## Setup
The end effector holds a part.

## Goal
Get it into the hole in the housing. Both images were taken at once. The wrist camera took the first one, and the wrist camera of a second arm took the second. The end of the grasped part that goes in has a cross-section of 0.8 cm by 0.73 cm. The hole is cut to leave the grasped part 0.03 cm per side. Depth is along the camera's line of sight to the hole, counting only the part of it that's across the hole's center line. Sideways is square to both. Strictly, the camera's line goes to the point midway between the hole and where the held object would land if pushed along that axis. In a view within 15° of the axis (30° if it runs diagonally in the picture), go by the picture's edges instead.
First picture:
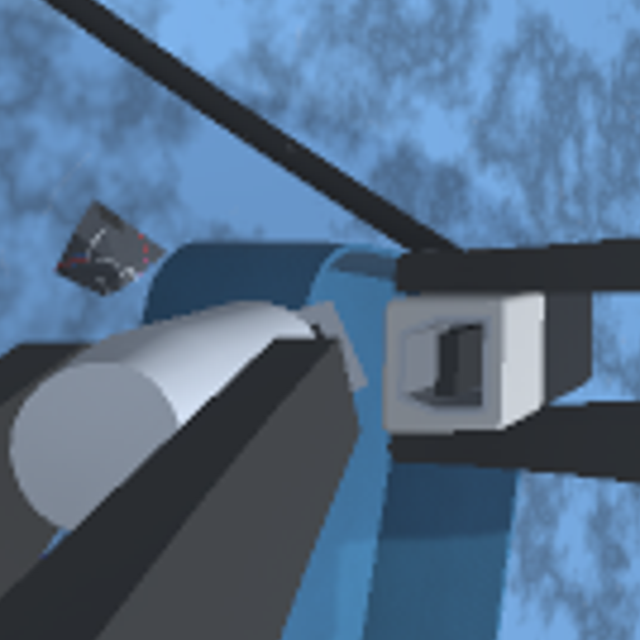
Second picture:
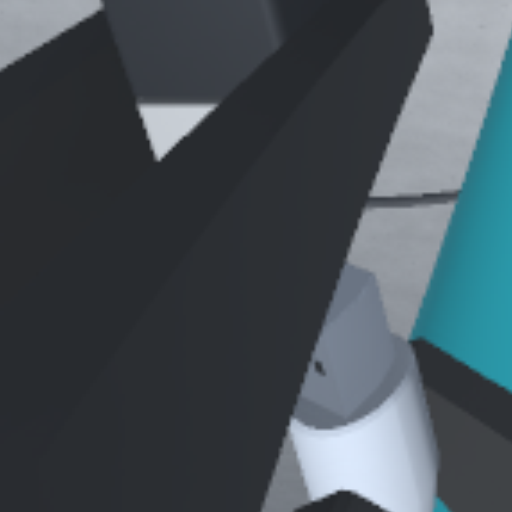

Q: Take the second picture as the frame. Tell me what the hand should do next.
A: Swing the part's back end 5° further from the camera, pivoting on its leading end. Roll it 24° clockwise, as seen from its back end. Move the part 5.0 mm nearer to the camera. Then guide it straight in.
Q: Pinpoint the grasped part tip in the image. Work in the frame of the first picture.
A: (310, 359)
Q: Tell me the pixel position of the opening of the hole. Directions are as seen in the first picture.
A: (444, 364)
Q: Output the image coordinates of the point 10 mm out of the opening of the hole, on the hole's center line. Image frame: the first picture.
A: (406, 377)
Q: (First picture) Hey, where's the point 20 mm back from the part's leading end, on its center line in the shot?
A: (201, 404)
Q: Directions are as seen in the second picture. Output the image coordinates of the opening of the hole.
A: (291, 166)
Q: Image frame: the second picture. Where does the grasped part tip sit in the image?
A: (326, 291)
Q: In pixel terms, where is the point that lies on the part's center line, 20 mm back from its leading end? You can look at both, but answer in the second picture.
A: (364, 431)
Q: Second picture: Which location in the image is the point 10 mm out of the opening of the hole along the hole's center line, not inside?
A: (313, 245)
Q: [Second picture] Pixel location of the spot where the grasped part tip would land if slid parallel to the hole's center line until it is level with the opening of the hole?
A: (282, 133)
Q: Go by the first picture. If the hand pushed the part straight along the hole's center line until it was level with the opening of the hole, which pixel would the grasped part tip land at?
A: (405, 336)
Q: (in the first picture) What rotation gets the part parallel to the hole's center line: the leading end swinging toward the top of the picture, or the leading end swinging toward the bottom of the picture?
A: down
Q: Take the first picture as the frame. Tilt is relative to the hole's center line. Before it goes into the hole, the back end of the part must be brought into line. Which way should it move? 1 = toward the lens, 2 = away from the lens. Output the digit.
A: 2
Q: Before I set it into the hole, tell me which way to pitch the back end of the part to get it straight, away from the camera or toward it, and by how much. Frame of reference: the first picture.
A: Away from the camera by 3°
